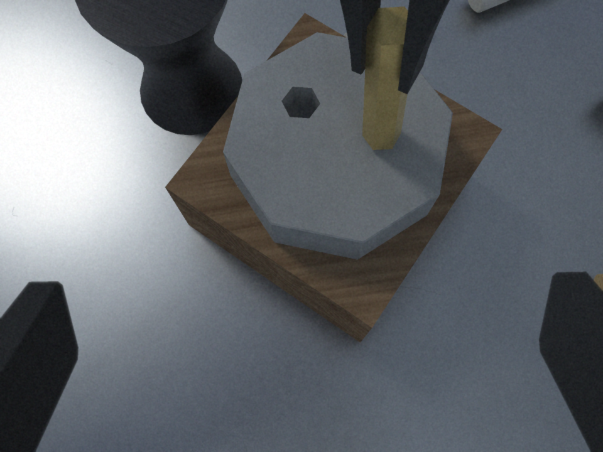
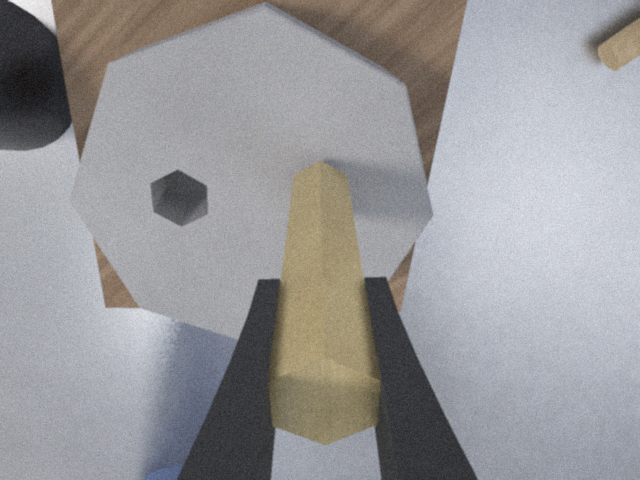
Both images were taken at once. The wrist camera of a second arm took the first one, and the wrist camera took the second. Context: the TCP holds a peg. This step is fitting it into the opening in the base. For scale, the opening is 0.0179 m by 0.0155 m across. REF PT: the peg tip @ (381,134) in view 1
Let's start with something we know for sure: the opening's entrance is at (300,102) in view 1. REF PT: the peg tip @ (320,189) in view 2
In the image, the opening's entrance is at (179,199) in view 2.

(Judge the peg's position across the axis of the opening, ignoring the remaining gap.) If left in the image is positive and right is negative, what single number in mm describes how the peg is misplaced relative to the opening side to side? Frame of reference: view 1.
-37.9 mm
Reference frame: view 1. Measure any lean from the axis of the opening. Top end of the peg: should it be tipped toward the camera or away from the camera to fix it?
toward
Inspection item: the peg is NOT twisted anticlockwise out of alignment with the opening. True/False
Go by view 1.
False
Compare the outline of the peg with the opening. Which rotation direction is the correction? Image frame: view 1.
Clockwise
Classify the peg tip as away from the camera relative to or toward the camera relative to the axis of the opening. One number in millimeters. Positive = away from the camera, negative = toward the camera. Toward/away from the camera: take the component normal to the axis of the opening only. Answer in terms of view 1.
-12.8
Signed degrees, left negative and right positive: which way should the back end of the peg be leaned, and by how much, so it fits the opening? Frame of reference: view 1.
+4°
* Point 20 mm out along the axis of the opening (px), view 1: (300,79)
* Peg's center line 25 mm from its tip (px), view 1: (384,105)
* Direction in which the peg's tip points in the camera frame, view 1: [0.07, 0.33, 0.94]
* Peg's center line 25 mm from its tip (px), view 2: (321,230)
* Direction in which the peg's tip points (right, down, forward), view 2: [0.00, -0.48, 0.88]
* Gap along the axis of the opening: 2.7 mm
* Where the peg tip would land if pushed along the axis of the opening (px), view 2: (319,185)
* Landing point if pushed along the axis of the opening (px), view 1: (380,137)
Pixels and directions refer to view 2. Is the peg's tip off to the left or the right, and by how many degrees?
The right, 5°
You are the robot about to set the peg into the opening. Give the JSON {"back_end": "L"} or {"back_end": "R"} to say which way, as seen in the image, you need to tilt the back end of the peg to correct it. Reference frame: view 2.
{"back_end": "R"}
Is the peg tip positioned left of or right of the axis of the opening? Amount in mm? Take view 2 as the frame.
38.8 mm right
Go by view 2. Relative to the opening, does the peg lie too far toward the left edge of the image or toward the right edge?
It lies too far toward the right edge.
